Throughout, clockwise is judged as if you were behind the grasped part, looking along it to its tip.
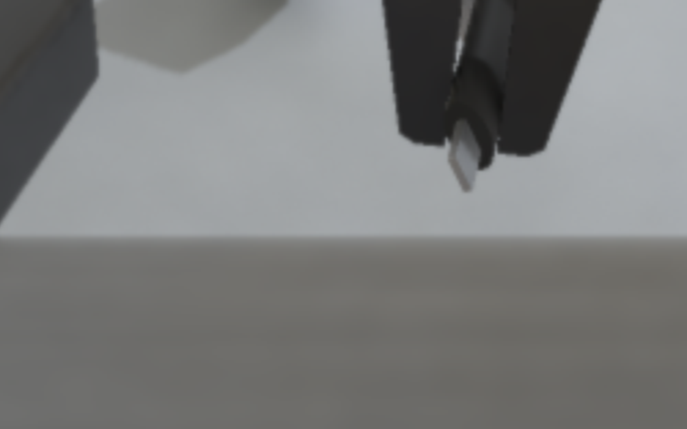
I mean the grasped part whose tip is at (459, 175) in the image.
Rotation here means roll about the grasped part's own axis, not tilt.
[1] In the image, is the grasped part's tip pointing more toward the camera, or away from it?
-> Toward
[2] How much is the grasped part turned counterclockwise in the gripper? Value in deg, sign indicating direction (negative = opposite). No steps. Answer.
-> -30
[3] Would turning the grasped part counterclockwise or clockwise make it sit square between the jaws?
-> Counterclockwise
